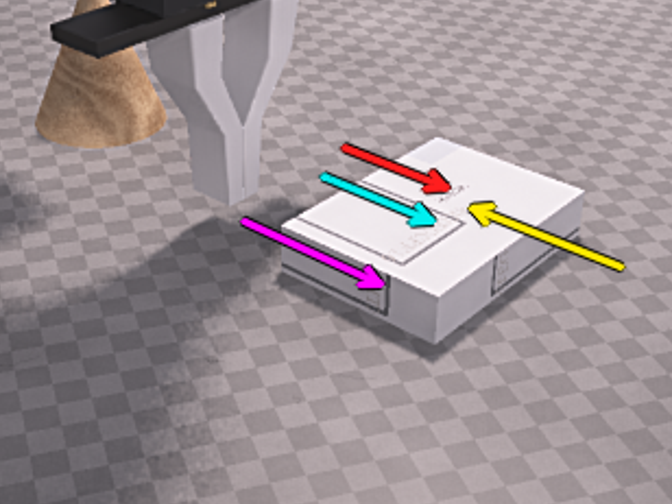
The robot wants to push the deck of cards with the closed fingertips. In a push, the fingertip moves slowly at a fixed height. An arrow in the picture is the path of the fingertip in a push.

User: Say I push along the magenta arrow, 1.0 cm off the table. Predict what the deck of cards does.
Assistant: It slides, and turns counterclockwise by about 40° (seen from above).
